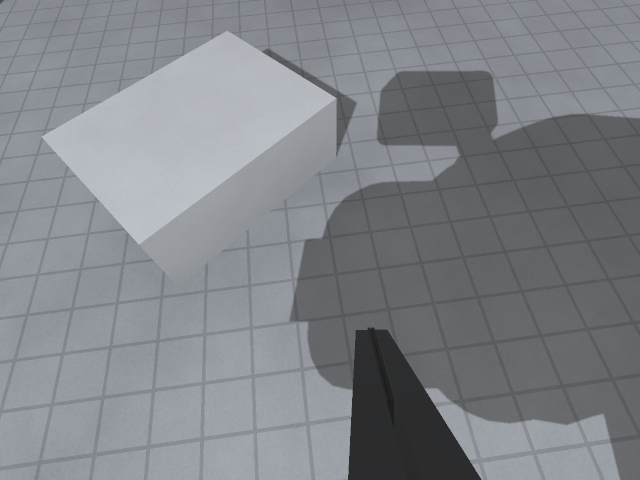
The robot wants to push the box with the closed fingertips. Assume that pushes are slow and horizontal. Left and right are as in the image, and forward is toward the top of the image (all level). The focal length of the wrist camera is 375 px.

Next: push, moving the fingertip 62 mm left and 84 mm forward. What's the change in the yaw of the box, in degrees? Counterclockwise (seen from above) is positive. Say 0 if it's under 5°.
0

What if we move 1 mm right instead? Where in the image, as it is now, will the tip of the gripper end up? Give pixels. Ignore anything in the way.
[373, 349]

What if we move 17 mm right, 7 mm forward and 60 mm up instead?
[507, 205]
